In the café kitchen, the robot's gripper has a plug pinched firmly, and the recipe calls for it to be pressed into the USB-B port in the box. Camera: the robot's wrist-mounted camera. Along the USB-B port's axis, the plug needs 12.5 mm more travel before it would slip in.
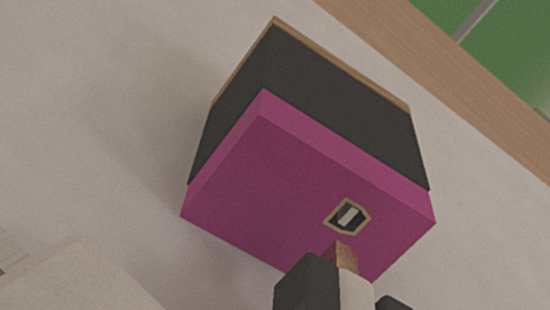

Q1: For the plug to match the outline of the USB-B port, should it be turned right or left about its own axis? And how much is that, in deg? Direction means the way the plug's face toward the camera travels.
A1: Right, 1°
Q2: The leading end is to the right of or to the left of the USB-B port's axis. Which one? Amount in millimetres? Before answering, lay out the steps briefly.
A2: Leading end at [338, 255], USB-B port at [348, 218]
Gap along the axis ≈ 12.5 mm
Pushed straight in, it lands at [336, 222]
Its miss has a component of 11.8 px left
Scale that way ≈ 3.82 px/mm
Offset = 11.8 / 3.82 = 3.1 mm
So: Left, 3.1 mm
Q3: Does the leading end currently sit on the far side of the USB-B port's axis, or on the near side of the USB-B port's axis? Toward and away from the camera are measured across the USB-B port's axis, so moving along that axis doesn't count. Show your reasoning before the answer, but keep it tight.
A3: Leading end at [338, 255], USB-B port at [348, 218]
Gap along the axis ≈ 12.5 mm
Pushed straight in, it lands at [336, 222]
Its miss has a component of 3.6 px to the far side
Scale that way ≈ 2.99 px/mm
Offset = 3.6 / 2.99 = 1.2 mm
So: Far side
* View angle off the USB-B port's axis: 39°
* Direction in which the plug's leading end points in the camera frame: [0.03, -0.51, 0.86]
